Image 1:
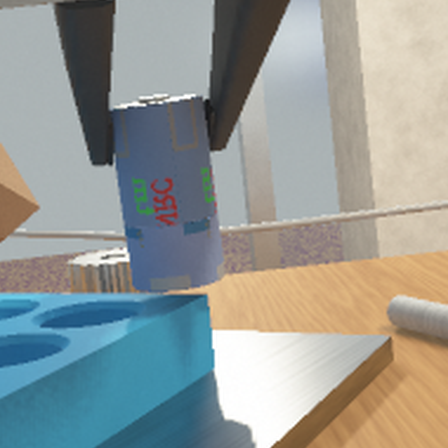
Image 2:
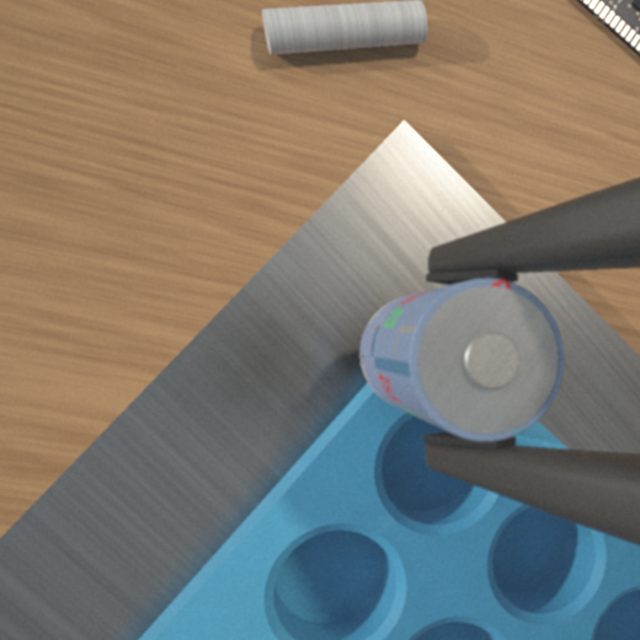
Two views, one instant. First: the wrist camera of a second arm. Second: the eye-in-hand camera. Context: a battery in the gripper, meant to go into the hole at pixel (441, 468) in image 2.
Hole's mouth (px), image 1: [88, 313]
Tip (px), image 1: [179, 280]
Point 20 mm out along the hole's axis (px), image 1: [79, 240]
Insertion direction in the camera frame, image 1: [0.12, 0.99, 0.10]
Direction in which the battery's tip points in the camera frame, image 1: [0.14, 0.98, 0.14]
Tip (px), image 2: [417, 352]
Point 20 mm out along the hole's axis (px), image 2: [463, 483]
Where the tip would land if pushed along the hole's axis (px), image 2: [414, 353]
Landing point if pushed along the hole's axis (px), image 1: [180, 294]
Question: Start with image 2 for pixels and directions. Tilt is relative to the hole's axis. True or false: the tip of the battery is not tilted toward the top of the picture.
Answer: False
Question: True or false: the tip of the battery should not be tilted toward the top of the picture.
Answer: True
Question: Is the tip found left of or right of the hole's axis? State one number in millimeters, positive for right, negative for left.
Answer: -6.3
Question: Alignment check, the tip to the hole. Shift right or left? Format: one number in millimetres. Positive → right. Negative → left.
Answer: +6.3
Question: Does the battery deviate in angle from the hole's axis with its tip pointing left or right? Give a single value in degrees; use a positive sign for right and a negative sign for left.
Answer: -2
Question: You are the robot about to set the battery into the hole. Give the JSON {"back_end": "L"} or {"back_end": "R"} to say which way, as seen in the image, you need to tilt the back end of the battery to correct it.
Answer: {"back_end": "L"}
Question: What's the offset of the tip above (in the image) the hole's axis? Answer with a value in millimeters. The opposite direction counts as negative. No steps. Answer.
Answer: +27.0
